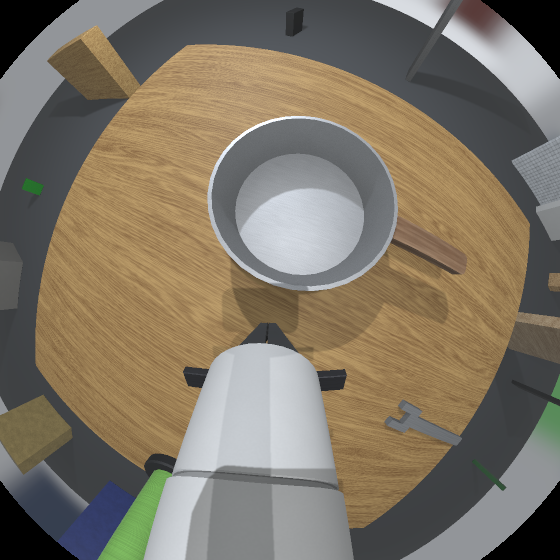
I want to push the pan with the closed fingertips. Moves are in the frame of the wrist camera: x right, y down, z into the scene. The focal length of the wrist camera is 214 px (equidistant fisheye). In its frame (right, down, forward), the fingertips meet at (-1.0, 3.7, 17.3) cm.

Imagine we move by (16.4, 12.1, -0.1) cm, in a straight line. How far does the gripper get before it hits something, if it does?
All the way
